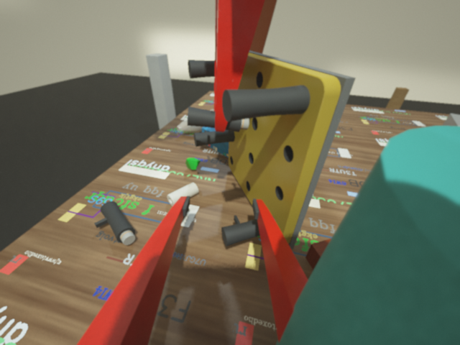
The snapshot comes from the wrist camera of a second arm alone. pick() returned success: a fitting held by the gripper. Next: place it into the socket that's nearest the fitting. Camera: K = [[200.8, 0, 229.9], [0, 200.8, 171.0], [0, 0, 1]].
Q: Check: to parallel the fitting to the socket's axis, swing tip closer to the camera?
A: no
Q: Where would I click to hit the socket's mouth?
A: (254, 123)
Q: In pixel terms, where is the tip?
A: (247, 124)
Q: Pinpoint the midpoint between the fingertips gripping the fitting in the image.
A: (218, 126)
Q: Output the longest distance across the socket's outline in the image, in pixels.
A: 13
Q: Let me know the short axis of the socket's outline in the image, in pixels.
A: 5
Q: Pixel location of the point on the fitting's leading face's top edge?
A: (248, 118)
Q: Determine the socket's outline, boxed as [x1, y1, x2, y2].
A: [252, 117, 257, 130]
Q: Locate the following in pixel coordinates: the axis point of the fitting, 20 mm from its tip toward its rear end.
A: (222, 120)
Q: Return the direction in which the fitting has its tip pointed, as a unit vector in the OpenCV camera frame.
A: [0.98, 0.09, 0.18]
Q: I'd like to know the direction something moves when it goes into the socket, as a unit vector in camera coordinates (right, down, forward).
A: [0.94, -0.17, 0.29]
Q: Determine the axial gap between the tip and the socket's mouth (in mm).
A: 5
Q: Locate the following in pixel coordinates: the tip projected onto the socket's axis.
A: (249, 124)
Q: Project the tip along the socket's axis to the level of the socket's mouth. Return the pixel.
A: (253, 123)
